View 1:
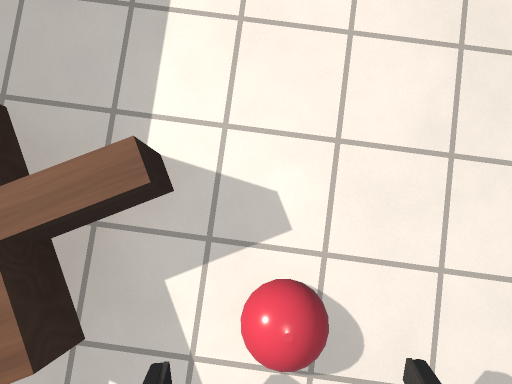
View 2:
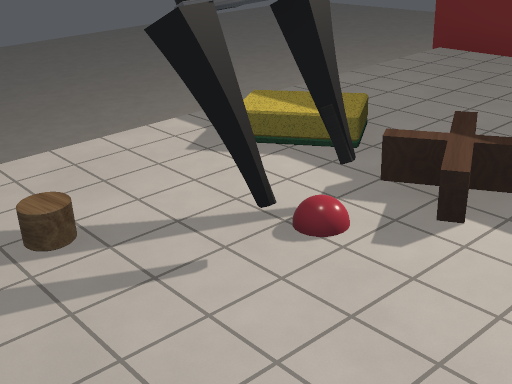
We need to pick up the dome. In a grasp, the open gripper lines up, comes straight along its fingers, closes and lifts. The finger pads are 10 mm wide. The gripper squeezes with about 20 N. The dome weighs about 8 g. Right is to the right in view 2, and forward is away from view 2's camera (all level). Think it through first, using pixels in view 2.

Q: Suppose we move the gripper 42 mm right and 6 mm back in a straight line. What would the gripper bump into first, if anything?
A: Path of the gripper's tip: (311, 182) to (379, 183)
Height above the table: 26 mm to 26 mm
Nothing is in the way.
Answer: Nothing
